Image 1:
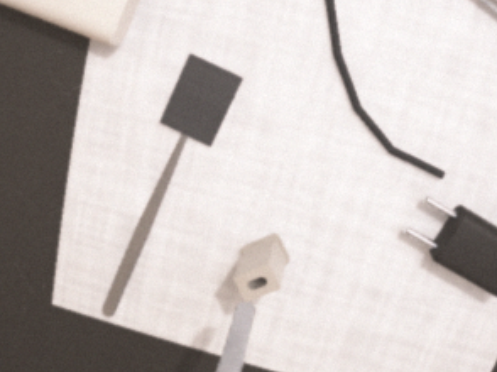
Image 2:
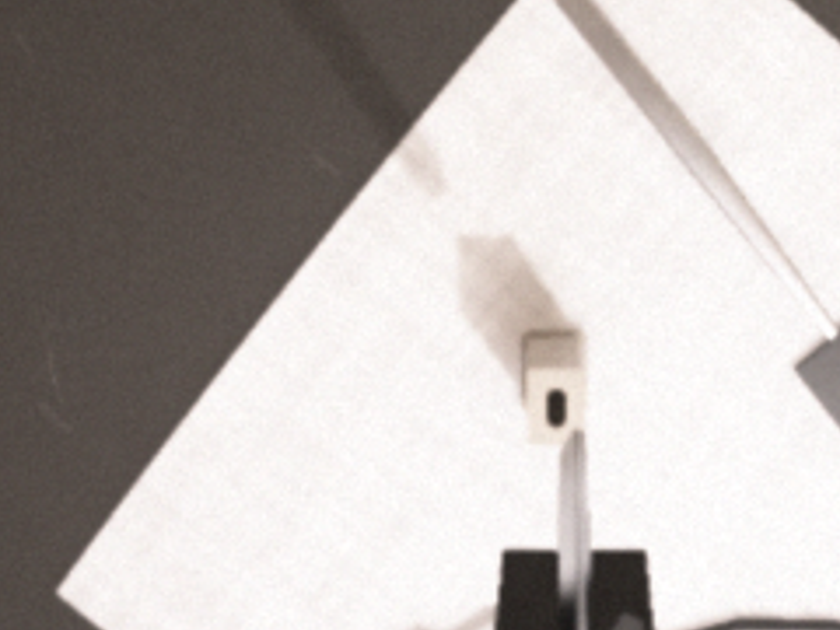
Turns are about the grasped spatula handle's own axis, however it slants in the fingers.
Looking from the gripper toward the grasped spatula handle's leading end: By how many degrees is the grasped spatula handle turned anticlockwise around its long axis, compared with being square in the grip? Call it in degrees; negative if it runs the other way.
-27

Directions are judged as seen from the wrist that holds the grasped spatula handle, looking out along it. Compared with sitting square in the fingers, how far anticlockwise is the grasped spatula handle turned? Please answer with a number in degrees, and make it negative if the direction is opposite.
-27

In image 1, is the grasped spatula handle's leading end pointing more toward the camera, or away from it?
away
